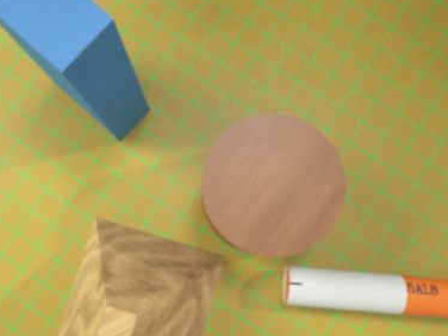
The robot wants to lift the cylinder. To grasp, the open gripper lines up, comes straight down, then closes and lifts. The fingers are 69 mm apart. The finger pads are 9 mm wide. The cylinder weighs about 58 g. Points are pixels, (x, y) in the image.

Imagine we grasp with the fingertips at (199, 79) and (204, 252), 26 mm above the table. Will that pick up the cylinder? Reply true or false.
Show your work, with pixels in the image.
Way in: clear.
The fingers overlap it by 24 mm from their tips.
They meet a corner or a slope.
That's too steep for friction to hold.
Answer: false
